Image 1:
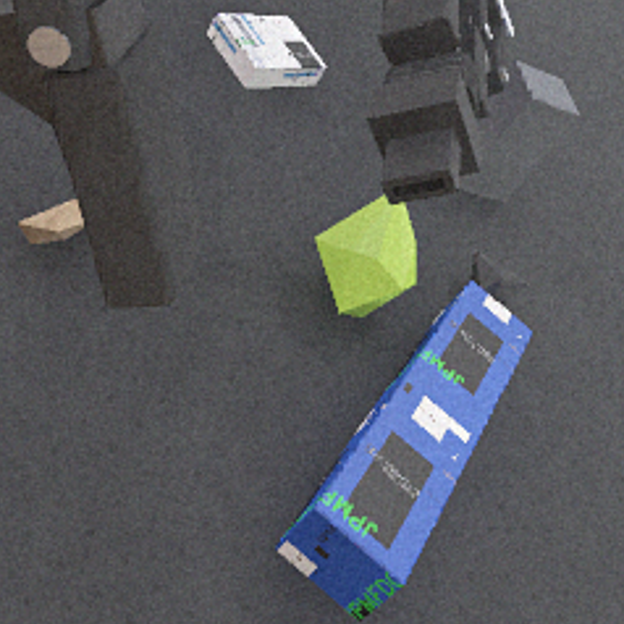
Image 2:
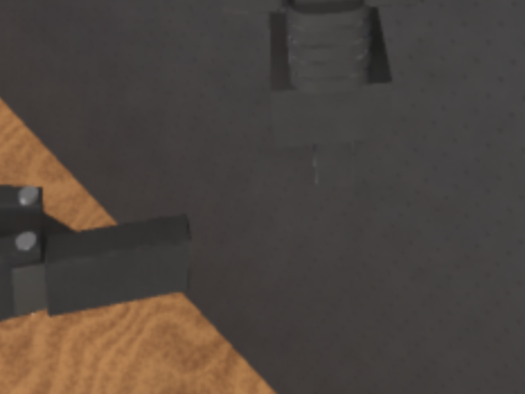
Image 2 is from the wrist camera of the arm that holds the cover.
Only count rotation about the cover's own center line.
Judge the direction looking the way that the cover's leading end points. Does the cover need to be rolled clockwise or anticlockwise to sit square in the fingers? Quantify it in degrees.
Clockwise, 4.5°
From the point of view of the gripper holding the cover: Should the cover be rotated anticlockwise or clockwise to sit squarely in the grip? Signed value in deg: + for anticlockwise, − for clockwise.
-4.5
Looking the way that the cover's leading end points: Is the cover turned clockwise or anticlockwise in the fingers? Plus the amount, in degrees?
Anticlockwise, 4.5°
